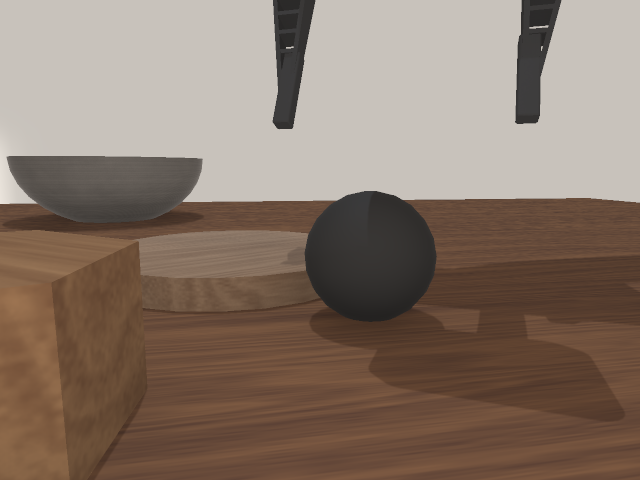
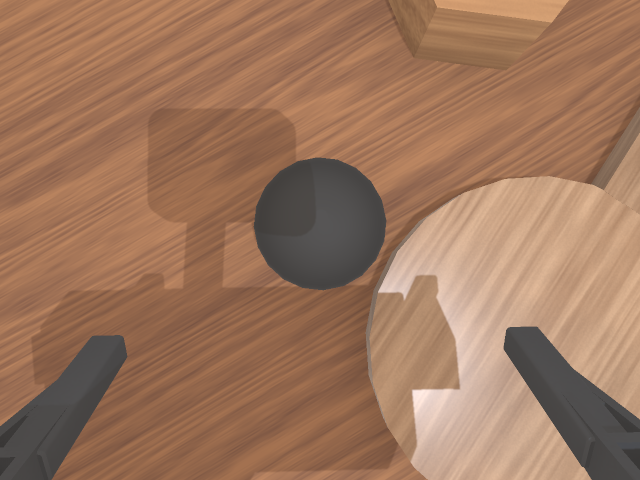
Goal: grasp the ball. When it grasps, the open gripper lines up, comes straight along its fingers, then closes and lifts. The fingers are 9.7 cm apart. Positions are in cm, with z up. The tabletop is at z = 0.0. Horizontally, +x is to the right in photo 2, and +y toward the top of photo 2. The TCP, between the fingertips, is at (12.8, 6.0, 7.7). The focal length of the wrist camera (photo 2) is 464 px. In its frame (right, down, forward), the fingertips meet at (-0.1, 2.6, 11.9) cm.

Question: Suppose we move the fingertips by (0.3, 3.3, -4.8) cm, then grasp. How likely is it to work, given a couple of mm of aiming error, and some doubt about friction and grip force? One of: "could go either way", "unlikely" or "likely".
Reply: likely
